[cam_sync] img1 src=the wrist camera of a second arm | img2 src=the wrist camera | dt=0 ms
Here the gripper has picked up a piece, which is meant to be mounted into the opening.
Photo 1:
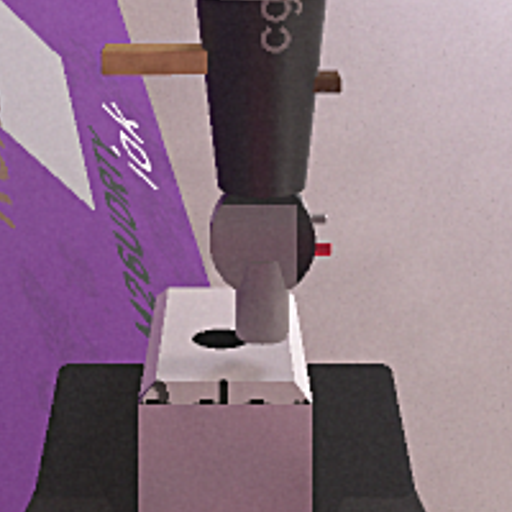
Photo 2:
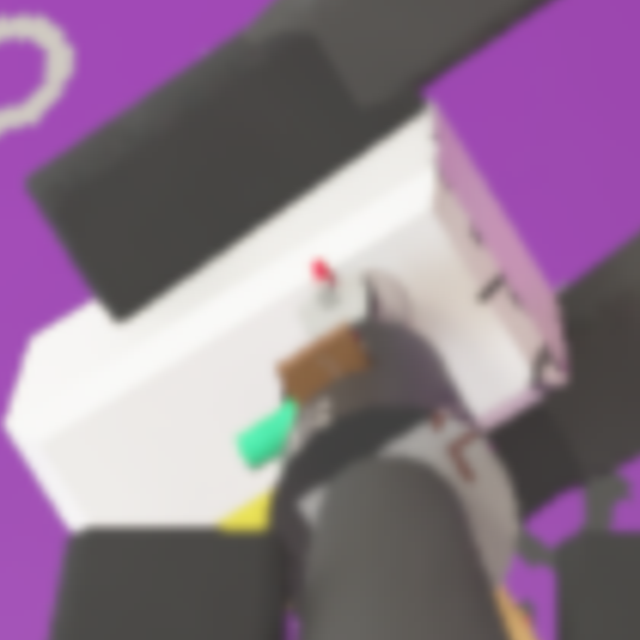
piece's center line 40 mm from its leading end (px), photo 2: (396, 592)
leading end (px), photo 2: (369, 308)
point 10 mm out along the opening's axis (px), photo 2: (324, 461)
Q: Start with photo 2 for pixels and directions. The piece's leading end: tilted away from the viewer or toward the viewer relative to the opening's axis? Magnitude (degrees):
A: away, 1 deg
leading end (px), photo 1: (262, 335)
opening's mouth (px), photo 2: (327, 395)
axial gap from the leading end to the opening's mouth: 2 mm
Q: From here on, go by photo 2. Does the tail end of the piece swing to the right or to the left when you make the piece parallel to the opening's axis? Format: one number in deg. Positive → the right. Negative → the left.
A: -2
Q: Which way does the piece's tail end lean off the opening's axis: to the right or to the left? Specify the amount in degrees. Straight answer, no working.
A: right, 2 deg
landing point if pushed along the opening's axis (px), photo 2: (369, 295)
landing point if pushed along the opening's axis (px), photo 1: (262, 358)
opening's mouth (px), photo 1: (221, 338)
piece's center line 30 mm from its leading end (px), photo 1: (261, 19)
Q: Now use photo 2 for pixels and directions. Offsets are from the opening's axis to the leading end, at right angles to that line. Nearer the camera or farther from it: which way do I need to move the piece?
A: Farther from it.
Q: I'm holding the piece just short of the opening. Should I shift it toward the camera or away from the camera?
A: I should shift it away from the camera.
